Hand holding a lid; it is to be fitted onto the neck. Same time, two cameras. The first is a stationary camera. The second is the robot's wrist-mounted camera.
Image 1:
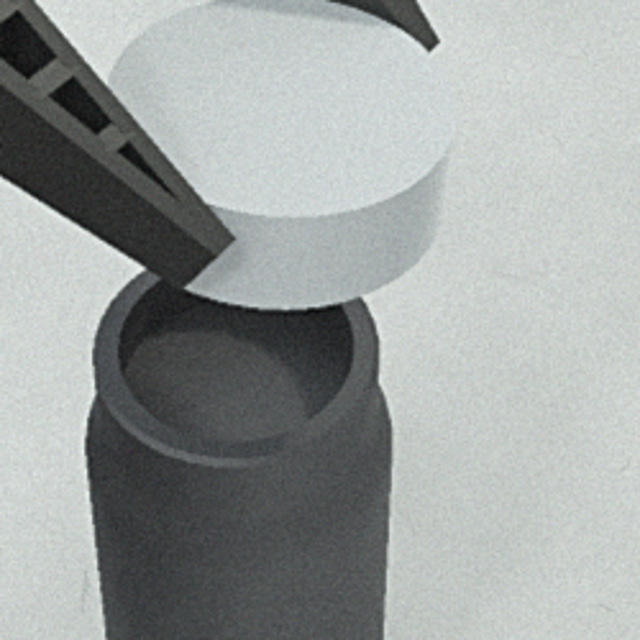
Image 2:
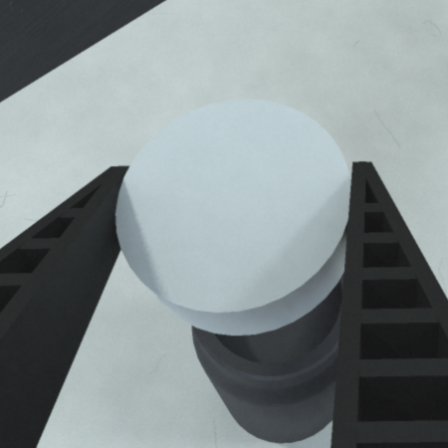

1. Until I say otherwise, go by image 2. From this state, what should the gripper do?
Tilt the lid's tail end 6° to the right, pivoting on its leading end. Move the lid 3.6 mm to the right and 6.1 mm toward the viewer. Then slide it straight on.
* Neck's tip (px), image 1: (236, 345)
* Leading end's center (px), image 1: (275, 190)
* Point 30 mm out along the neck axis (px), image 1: (232, 226)
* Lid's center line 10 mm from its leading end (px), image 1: (278, 142)
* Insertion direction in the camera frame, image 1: [-0.01, 0.74, 0.67]
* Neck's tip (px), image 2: (273, 294)
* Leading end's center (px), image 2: (249, 229)
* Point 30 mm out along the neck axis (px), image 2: (268, 258)
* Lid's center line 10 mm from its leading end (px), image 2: (241, 212)
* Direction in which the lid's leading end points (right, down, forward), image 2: [0.03, 0.49, 0.87]
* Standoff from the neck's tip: 37.2 mm
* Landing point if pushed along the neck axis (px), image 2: (258, 277)
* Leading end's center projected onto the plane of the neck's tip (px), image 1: (276, 339)
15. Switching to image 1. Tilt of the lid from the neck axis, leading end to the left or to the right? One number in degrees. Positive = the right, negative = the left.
-4
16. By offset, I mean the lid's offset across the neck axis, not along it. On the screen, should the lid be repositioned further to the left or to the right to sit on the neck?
It should be repositioned further to the left.
